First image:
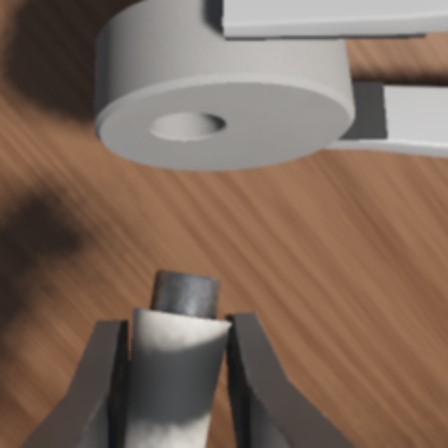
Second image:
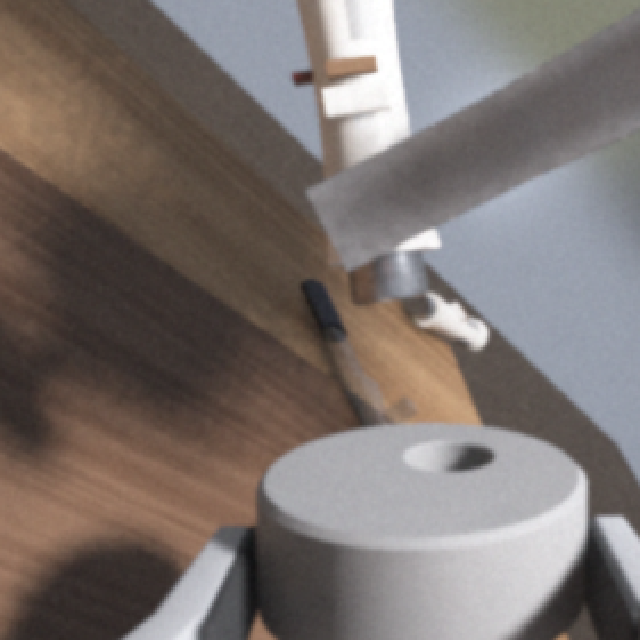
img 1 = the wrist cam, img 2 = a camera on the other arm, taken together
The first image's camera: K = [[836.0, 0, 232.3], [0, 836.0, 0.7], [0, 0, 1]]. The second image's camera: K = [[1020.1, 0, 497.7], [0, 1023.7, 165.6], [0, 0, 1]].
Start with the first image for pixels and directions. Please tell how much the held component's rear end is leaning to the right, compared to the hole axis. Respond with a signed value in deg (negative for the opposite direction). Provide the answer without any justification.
-11
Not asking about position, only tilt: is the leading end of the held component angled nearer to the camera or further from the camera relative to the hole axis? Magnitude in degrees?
10° nearer
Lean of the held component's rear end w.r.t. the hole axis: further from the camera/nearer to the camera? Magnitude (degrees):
10° further
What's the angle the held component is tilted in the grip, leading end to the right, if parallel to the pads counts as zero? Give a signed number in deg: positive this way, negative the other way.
11
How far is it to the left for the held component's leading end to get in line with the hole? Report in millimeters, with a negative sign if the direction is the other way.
-0.8
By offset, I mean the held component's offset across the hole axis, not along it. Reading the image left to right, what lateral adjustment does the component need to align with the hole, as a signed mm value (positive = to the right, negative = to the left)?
+0.8 mm
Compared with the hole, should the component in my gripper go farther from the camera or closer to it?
It should go closer to the camera.
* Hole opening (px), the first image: (188, 127)
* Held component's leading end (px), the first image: (188, 274)
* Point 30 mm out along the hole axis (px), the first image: (194, 292)
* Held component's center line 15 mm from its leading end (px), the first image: (175, 361)
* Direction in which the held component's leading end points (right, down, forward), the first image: [0.14, -0.94, 0.32]
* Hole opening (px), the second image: (449, 455)
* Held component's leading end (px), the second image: (391, 300)
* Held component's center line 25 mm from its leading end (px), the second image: (367, 148)
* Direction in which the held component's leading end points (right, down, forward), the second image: [0.17, 0.98, -0.14]
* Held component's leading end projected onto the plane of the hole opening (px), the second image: (391, 453)
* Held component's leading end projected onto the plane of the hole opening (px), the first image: (184, 144)
